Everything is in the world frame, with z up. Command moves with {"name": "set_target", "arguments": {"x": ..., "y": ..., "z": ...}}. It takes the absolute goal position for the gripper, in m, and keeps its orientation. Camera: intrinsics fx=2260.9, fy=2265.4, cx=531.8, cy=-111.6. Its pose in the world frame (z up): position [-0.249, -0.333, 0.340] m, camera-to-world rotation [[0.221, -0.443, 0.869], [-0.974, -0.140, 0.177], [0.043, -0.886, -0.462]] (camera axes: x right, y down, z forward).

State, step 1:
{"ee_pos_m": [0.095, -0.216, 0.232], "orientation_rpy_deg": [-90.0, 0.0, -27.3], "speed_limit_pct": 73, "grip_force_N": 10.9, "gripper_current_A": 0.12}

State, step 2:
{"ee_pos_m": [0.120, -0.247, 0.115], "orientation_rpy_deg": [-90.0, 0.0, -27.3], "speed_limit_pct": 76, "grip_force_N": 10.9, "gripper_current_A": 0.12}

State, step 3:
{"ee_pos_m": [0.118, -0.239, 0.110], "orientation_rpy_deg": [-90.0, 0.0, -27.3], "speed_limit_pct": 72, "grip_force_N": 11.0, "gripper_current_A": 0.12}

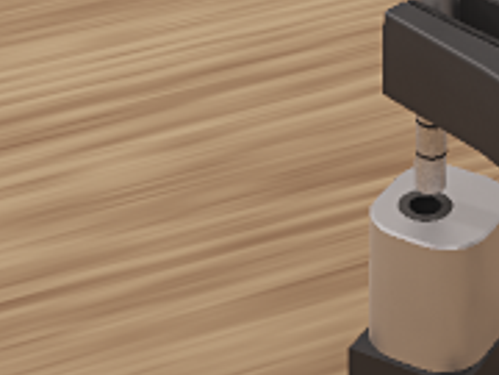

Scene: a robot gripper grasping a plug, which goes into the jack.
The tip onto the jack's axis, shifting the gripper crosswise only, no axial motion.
{"name": "set_target", "arguments": {"x": 0.117, "y": -0.238, "z": 0.110}}

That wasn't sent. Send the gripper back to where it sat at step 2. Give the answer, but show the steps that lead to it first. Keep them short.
Now at [0.118, -0.239, 0.110]
Move by [0.002, -0.008, 0.005]
x: 0.118 + 0.002 = 0.120
y: -0.239 - 0.008 = -0.247
z: 0.110 + 0.005 = 0.115
So: {"name": "set_target", "arguments": {"x": 0.120, "y": -0.247, "z": 0.115}}
